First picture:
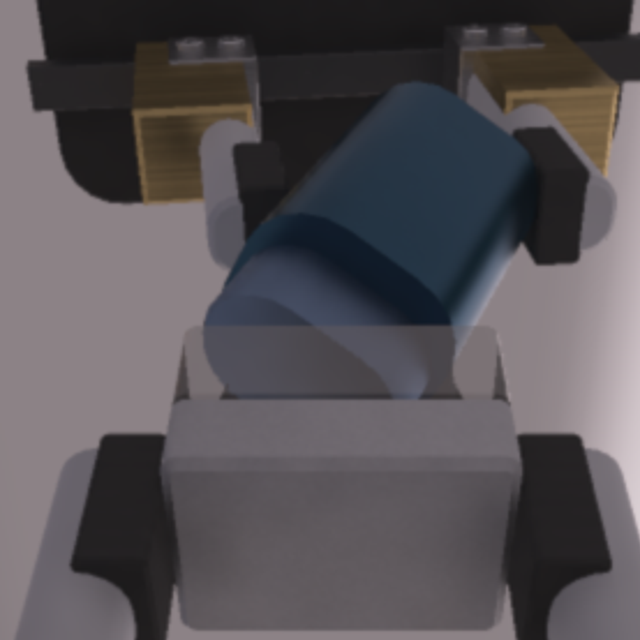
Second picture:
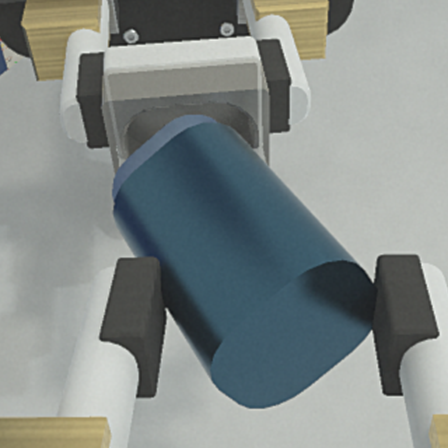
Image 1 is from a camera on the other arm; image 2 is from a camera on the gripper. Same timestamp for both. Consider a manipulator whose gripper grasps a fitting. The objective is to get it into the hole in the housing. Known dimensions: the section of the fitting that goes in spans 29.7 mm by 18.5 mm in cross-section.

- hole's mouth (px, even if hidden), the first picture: x=341, y=415
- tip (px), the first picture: x=298, y=380
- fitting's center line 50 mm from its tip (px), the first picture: x=419, y=210
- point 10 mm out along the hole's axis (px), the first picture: x=341, y=368
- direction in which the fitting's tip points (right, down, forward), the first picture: [-0.36, 0.63, -0.69]
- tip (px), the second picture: x=167, y=166
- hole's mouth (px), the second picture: x=190, y=144
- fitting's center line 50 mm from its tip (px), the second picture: x=276, y=308
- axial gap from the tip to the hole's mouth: 0.79 cm
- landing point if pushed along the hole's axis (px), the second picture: x=166, y=145
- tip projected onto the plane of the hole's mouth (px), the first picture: x=296, y=416
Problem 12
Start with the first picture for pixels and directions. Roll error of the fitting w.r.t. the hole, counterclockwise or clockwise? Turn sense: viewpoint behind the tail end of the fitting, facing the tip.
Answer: counterclockwise
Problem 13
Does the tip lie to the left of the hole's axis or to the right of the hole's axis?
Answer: left
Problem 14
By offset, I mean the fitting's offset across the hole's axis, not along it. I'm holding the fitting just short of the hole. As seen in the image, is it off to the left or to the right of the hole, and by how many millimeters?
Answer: To the left, 5.6 mm
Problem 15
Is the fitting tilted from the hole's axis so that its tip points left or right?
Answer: left
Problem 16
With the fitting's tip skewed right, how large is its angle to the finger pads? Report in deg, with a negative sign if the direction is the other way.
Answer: -28
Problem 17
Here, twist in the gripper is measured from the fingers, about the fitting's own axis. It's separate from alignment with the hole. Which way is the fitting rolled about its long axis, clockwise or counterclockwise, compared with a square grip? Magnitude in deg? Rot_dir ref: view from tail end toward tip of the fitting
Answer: counterclockwise, 28°
